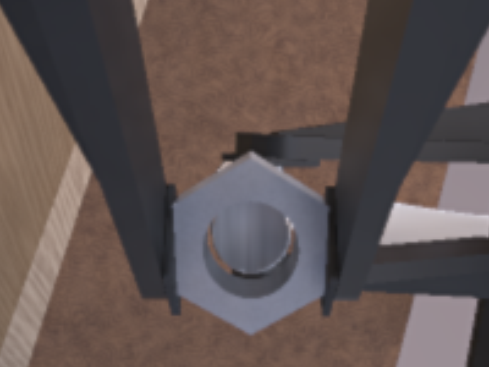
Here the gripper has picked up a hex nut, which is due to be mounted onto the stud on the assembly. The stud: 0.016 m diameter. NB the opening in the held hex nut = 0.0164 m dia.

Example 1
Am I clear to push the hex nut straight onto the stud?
Yes. It's lined up and straight, so guide it straight on.
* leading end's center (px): [251, 236]
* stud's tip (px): [250, 233]
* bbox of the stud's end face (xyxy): [213, 194, 288, 271]
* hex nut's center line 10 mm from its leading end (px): [251, 247]
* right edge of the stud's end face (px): [288, 233]
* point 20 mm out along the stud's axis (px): [250, 256]
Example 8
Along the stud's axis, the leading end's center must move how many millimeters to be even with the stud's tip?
Unclear when looking along the axis: probably 0 to 13 mm. A look from the side would settle it.
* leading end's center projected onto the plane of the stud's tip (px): [251, 233]
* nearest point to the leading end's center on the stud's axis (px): [250, 236]
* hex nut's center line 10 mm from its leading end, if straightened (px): [251, 246]
